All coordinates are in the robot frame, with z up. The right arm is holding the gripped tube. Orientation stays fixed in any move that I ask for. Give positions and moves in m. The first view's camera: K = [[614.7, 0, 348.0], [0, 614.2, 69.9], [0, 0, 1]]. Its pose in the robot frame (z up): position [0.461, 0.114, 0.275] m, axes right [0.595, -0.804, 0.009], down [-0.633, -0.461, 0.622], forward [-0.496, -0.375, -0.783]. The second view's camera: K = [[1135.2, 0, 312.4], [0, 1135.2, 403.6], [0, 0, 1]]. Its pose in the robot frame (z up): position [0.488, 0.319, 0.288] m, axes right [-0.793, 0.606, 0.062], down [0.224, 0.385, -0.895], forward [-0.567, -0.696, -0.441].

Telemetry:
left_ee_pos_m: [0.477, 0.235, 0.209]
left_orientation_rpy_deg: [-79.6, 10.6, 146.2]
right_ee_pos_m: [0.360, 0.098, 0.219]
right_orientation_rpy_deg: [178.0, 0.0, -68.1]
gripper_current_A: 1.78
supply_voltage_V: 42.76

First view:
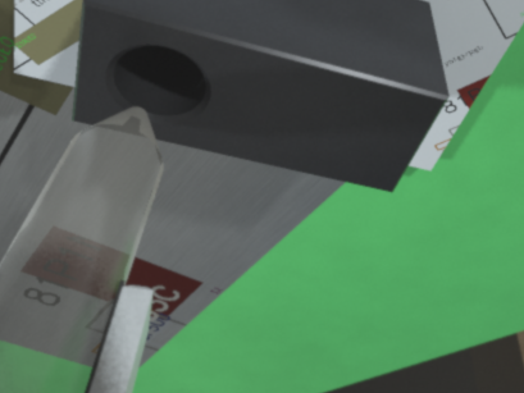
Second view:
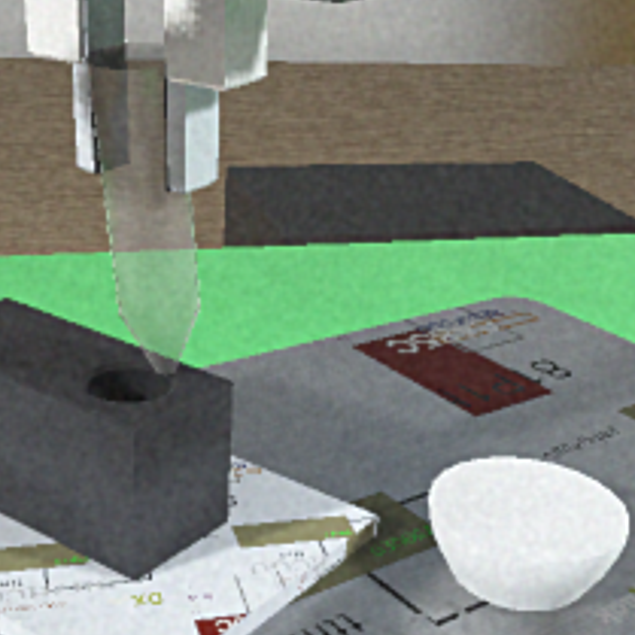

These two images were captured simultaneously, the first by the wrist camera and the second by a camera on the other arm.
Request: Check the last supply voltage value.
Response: 42.76 V
